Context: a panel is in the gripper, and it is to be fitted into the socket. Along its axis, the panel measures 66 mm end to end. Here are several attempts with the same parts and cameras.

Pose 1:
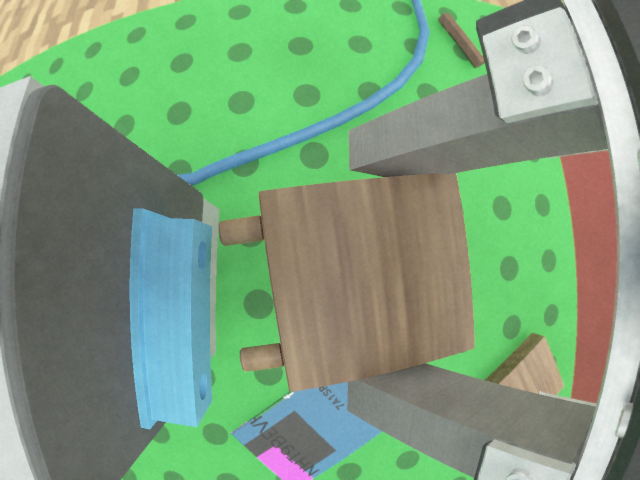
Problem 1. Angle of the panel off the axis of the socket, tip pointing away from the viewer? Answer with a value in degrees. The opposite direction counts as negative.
-1

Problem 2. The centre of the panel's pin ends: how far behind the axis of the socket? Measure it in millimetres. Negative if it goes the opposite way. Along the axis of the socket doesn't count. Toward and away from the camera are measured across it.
4

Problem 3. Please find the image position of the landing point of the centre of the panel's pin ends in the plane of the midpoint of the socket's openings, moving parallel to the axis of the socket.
(206, 297)

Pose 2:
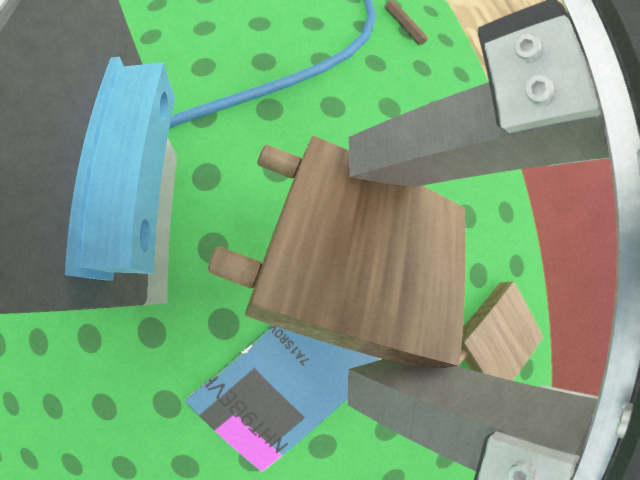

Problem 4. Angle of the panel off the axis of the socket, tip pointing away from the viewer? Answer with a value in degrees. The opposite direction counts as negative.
5

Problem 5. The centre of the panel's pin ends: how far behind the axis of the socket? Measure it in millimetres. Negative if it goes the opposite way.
5

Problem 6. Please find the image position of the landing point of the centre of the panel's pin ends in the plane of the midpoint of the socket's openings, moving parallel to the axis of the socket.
(158, 200)

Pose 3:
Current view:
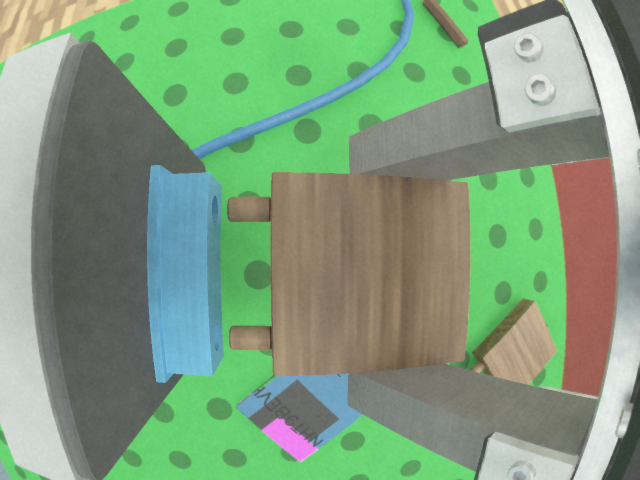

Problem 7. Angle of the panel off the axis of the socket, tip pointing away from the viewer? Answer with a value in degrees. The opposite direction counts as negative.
0

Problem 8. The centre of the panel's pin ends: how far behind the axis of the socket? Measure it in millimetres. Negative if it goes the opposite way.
0

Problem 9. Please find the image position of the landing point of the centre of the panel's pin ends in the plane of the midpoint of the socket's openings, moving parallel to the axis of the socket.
(214, 274)

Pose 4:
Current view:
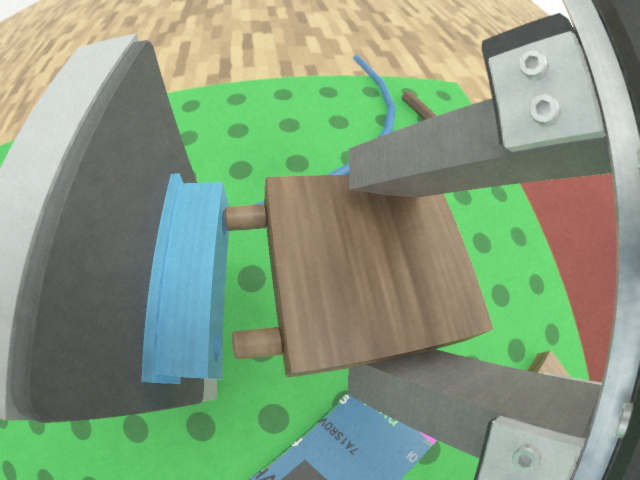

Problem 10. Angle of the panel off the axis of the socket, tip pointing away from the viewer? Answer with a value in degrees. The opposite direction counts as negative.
-6

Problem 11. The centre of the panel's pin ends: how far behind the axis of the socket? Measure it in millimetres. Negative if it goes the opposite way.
-4

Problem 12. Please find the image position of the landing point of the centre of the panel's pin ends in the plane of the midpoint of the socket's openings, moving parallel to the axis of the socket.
(216, 277)

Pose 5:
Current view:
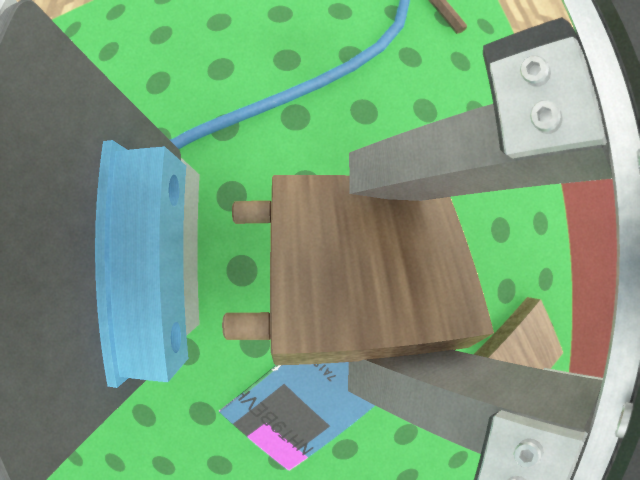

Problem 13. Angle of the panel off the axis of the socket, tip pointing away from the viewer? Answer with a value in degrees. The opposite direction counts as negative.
0

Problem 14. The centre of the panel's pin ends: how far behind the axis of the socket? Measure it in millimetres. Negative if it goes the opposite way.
13

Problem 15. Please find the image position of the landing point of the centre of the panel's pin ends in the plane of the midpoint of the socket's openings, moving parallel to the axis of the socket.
(188, 263)

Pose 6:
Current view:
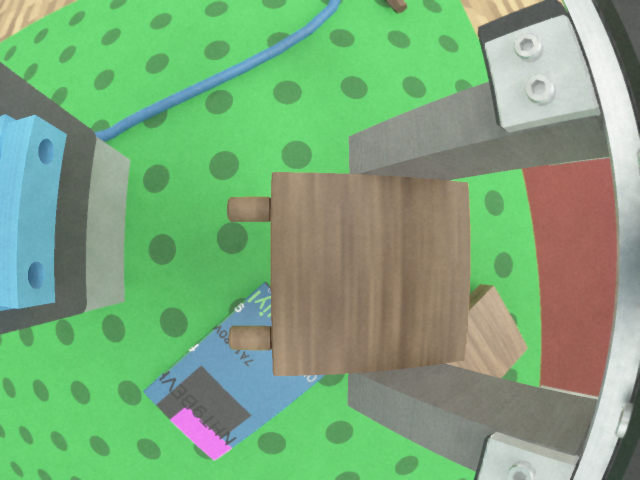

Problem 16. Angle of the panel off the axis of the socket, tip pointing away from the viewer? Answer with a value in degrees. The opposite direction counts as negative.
0

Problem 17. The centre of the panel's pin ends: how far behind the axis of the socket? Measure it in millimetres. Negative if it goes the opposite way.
13

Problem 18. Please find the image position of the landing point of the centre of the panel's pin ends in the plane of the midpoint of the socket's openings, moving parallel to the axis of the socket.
(65, 271)

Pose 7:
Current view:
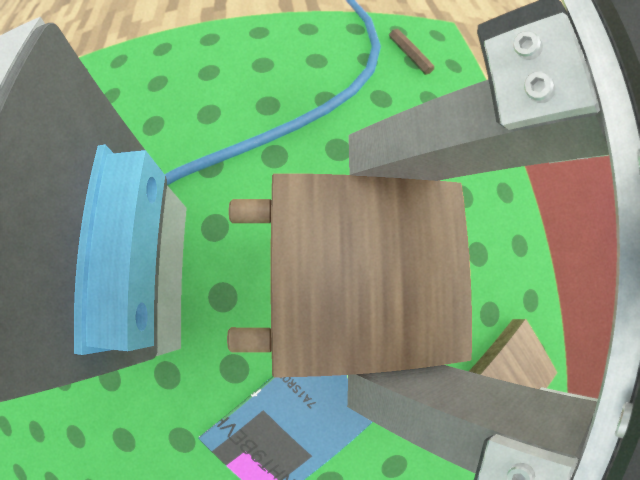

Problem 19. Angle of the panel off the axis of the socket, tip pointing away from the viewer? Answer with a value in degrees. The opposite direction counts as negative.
0

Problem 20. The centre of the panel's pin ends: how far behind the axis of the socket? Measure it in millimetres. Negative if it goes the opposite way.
4

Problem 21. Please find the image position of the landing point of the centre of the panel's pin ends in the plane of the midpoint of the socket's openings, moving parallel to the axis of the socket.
(151, 273)
